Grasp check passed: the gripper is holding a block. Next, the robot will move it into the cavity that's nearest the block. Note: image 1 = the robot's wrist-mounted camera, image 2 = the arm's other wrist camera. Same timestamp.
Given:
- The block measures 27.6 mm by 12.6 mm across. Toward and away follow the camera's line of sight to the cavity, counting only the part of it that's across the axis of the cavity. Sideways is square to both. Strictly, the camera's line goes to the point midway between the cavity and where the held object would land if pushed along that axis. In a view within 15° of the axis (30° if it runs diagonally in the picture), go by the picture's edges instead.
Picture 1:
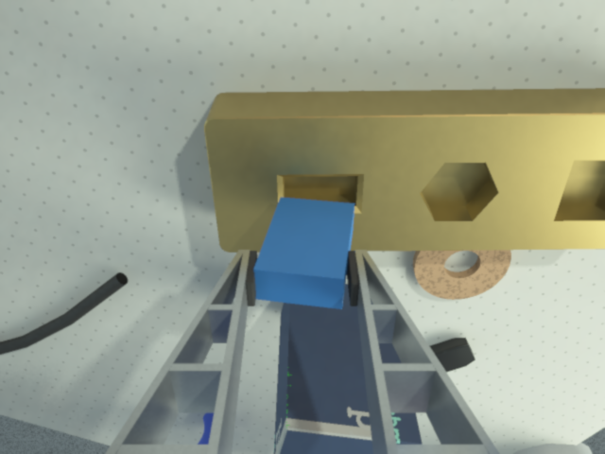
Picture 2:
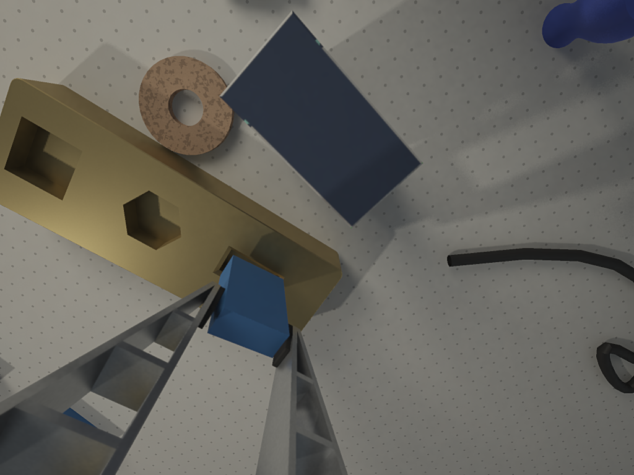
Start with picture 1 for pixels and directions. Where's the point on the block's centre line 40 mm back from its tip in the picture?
(299, 286)

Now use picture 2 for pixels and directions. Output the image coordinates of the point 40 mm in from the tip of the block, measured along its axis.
(249, 331)

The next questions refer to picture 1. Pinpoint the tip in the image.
(316, 214)

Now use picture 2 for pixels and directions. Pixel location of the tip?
(252, 277)

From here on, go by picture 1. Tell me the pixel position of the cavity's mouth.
(320, 194)

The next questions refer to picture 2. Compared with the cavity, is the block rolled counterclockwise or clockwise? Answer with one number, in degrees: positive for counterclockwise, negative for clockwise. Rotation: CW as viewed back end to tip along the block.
-1

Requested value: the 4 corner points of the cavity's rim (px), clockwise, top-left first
(230, 250), (279, 278), (266, 297), (218, 271)

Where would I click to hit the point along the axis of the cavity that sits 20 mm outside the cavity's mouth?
(240, 294)

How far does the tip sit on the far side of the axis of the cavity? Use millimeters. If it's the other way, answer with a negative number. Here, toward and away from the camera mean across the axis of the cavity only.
-3.7

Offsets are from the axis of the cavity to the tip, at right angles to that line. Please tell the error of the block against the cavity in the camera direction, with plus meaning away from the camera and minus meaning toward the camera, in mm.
-3.7 mm

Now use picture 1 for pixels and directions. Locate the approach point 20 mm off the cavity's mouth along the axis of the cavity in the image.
(321, 224)

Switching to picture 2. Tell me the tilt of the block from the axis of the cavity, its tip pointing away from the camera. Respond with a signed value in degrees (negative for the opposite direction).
-1

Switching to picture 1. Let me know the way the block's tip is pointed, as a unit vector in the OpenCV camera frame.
[0.16, -0.58, 0.80]

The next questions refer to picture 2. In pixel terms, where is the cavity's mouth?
(248, 274)

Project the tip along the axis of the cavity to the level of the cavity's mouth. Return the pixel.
(255, 270)

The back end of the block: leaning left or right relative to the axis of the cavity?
right

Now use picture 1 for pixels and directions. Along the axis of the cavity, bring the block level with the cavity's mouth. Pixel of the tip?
(316, 203)
